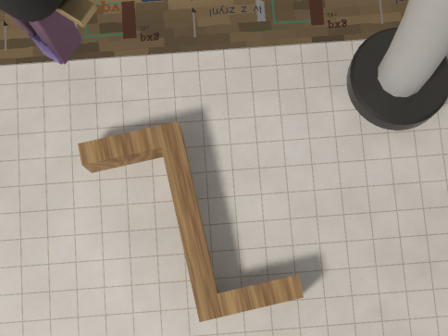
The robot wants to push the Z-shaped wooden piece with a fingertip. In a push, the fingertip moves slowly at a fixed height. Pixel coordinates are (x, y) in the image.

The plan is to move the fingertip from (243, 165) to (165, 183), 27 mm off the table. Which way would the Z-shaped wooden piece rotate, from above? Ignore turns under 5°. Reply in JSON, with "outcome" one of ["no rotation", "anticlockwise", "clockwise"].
{"outcome": "anticlockwise"}
